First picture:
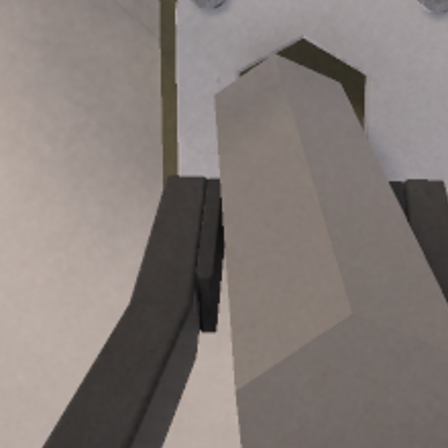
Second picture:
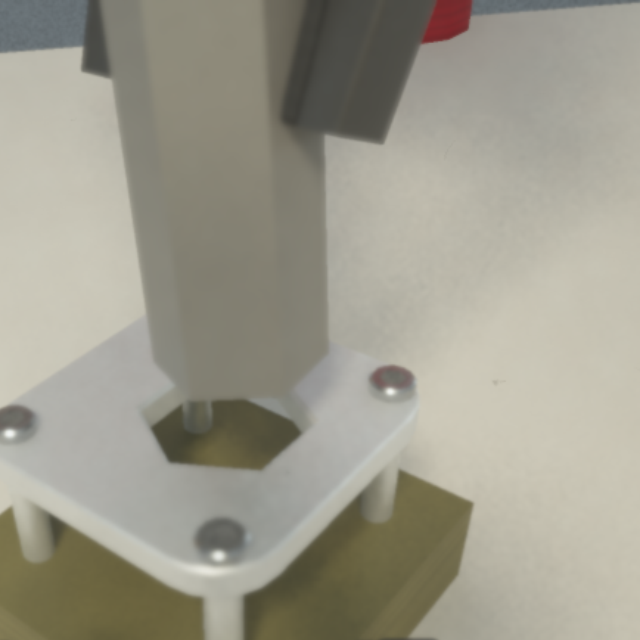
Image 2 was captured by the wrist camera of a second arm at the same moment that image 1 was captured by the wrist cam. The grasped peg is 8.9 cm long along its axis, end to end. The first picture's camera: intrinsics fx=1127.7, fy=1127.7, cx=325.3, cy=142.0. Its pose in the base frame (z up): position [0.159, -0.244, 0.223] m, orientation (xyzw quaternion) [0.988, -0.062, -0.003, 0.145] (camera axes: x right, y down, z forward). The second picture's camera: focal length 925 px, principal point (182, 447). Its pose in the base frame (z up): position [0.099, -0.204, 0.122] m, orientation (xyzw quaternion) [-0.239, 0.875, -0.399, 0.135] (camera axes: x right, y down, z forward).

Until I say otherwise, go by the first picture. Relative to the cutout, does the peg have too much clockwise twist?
No.
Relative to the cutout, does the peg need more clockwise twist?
Yes.
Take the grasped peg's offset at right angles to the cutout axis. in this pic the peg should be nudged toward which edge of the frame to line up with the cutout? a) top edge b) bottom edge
b
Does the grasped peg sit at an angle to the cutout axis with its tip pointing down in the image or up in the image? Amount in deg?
up, 1 deg
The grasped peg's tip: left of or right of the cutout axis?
left
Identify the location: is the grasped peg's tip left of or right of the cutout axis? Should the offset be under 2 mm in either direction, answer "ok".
left
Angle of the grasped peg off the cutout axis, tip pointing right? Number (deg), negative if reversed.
-6
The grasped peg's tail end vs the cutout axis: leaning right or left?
right
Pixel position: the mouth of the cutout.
(302, 110)
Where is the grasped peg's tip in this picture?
(280, 123)
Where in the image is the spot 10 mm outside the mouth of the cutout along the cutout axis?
(301, 127)
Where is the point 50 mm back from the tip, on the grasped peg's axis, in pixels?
(313, 250)
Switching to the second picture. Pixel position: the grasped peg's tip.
(240, 357)
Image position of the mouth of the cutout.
(225, 414)
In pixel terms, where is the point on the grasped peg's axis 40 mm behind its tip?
(212, 26)
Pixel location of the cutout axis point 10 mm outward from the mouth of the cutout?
(224, 355)
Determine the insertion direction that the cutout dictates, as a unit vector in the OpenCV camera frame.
[0.04, 0.76, 0.64]
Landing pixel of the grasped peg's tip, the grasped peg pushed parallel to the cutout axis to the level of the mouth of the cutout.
(240, 426)
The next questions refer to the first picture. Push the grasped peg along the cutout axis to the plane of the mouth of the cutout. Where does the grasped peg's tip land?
(282, 105)
